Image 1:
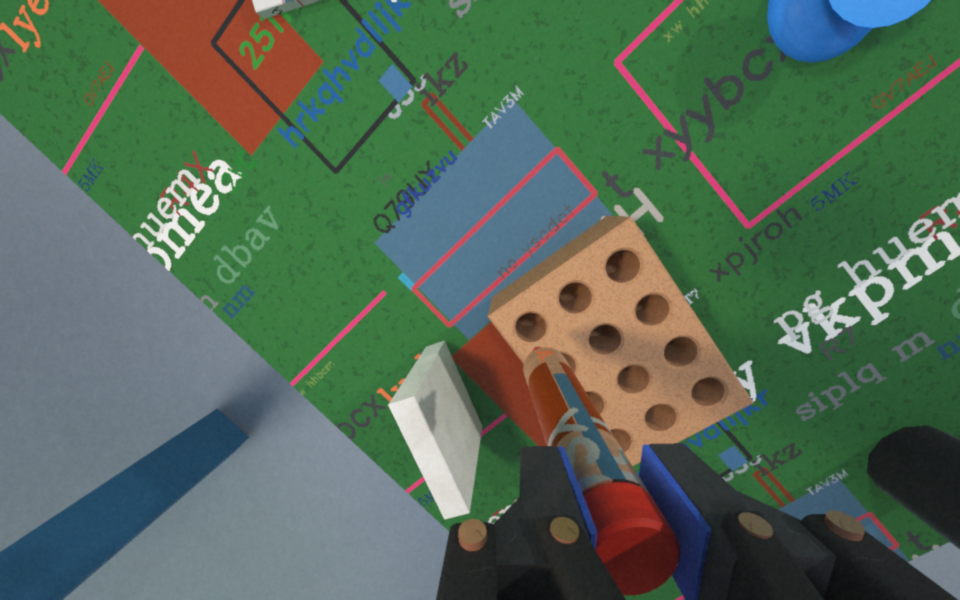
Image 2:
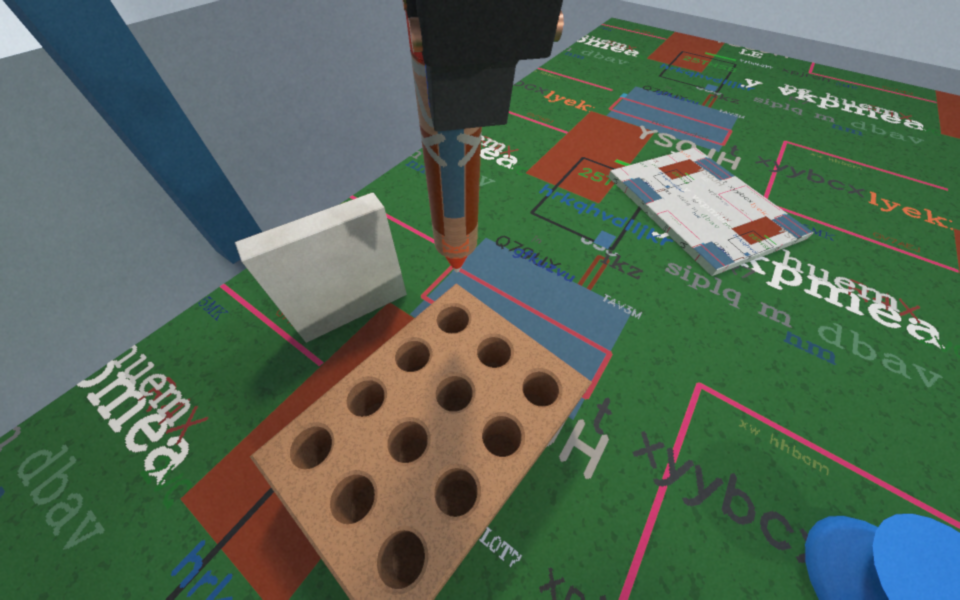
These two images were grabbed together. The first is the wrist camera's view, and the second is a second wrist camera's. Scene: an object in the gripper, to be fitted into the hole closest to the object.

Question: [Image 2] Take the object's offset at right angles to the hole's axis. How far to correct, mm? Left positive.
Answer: 4.2 mm
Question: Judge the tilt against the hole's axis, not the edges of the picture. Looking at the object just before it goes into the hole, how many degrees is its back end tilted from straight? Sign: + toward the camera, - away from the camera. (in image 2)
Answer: +6.4°
